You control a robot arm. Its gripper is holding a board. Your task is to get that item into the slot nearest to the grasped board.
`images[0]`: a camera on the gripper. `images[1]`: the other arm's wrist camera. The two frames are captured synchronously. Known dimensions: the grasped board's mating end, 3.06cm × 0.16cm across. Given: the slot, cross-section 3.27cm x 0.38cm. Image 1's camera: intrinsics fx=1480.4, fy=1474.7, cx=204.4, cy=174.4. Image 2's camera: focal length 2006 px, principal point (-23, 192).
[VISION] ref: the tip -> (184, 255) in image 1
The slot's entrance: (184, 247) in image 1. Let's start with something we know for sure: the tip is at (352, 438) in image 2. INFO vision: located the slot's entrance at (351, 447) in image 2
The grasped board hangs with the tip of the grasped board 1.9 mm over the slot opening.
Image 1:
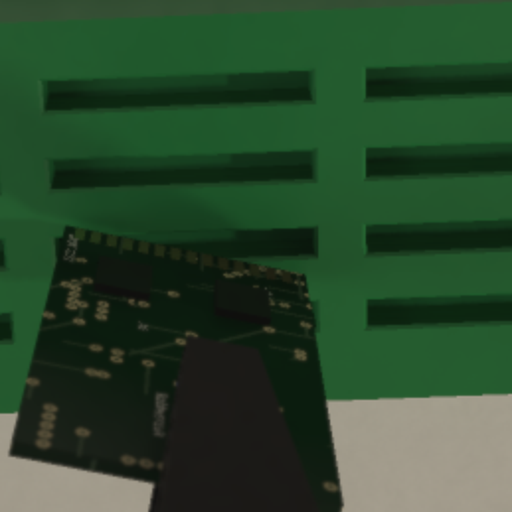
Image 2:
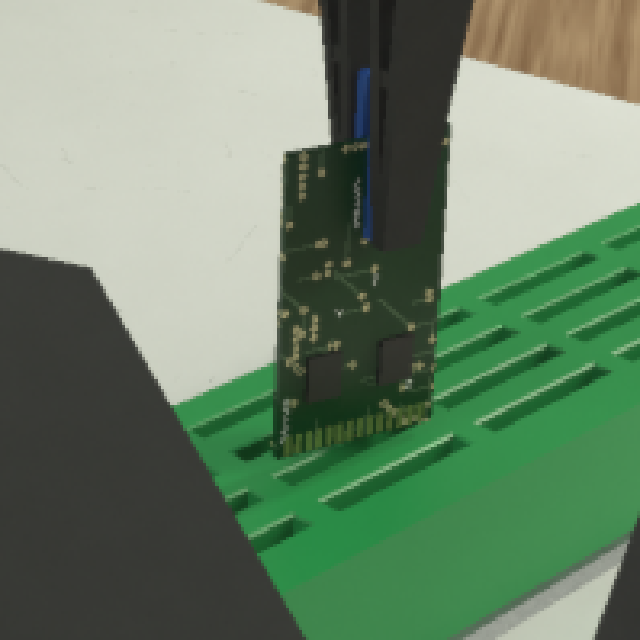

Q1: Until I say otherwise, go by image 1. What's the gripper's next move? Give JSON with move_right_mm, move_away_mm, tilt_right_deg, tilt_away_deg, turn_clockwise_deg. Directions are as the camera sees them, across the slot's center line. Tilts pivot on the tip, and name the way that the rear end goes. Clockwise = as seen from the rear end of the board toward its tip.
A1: {"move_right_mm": 0.0, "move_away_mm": -0.3, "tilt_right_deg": 0, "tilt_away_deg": 0, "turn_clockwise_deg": -15}
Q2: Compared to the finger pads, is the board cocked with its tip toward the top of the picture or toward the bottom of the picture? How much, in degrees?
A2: 0°
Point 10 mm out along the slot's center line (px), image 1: (184, 278)
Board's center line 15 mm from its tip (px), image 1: (183, 303)
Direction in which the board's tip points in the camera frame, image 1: [0.00, -0.33, 0.95]
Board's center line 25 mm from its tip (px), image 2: (359, 304)
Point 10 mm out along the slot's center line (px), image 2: (354, 395)
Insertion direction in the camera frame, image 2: [0.02, 0.92, 0.39]
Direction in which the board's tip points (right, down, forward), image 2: [0.03, 0.92, 0.39]
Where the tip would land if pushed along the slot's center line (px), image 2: (352, 447)
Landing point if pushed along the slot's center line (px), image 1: (184, 249)
